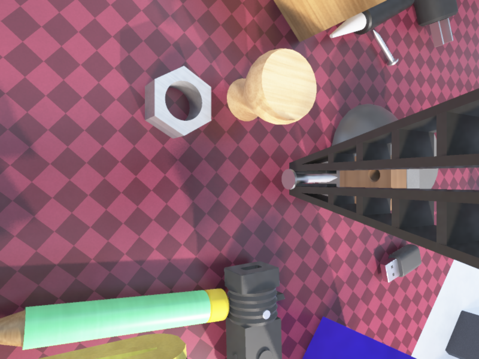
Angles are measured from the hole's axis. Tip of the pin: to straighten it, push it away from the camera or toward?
Toward

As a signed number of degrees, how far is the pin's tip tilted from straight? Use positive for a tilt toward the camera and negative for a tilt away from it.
-2°

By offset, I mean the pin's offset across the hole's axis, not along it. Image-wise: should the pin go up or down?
Up

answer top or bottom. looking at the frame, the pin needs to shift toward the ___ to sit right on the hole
top

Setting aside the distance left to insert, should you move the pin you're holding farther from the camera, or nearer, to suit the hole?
Farther

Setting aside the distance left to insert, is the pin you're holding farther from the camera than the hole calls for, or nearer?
Nearer

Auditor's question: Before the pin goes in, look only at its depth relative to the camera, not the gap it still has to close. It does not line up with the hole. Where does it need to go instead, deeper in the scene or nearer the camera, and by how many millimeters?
Deeper in the scene, 3.0 mm
